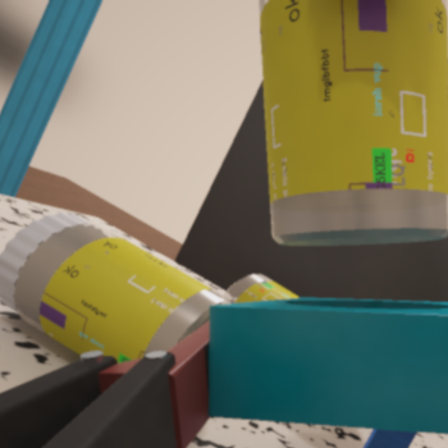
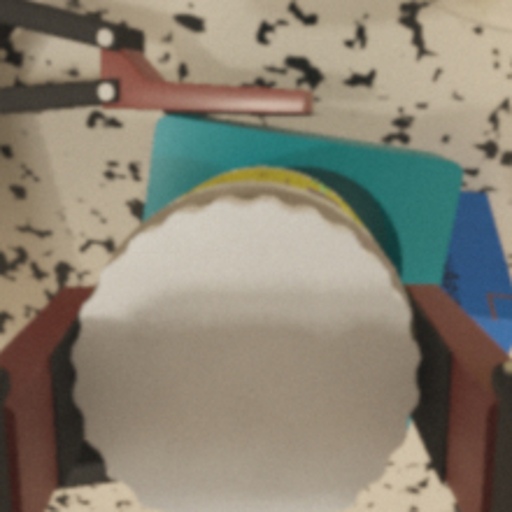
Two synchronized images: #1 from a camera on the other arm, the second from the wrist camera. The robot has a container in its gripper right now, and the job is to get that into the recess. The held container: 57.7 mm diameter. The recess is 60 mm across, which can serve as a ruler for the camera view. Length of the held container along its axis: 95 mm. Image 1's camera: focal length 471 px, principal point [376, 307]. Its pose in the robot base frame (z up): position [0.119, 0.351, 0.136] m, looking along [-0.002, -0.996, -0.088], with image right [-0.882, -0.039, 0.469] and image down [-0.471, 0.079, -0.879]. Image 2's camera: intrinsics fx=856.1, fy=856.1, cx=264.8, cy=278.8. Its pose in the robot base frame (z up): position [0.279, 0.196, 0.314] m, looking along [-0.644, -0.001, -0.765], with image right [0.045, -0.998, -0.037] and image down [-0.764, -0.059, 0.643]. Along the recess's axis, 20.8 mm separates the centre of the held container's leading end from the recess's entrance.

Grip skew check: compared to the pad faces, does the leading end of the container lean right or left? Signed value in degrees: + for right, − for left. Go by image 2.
3
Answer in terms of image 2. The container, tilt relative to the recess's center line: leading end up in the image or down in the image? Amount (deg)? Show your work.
Leading end at [262, 275]
50 mm back along its center line: [255, 315]
If it were straight, that would be at [266, 331]
The difference has a component of 15.8 px up in the image
At about 4.6 px/mm, that's 15.8 / 4.6 = 3.4 mm
Its tail end leans asin(3.4 / 50) = 4° that way, so its leading end points down in the image
Answer: 4 degrees down
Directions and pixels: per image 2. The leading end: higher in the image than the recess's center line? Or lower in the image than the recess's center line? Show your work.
Leading end at [262, 275], recess at [299, 269]
Gap along the axis ≈ 20.8 mm
Pushed straight in, it lands at [261, 258]
Its miss has a component of 10.8 px up in the image
Scale that way ≈ 3.37 px/mm
Offset = 10.8 / 3.37 = 3.2 mm
Answer: Higher
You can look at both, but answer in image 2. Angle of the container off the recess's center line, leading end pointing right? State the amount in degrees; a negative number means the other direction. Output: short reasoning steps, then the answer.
Leading end at [262, 275]
50 mm back along its center line: [255, 315]
If it were straight, that would be at [266, 331]
The difference has a component of 10.5 px left
At about 4.79 px/mm, that's 10.5 / 4.79 = 2.2 mm
Its tail end leans asin(2.2 / 50) = 3° that way, so its leading end points right
Answer: 3
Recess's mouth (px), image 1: [371, 303]
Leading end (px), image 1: [363, 241]
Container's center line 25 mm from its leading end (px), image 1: [360, 163]
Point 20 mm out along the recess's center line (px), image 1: [372, 246]
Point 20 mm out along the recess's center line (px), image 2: [303, 286]
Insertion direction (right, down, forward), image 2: [-0.02, -0.24, 0.97]
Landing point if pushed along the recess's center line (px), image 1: [361, 305]
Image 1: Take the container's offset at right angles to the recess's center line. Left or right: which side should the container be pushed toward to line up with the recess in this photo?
right
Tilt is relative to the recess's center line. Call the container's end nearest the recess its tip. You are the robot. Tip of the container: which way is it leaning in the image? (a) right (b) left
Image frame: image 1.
a
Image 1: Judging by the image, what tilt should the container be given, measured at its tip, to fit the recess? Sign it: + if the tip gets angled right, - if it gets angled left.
-4°
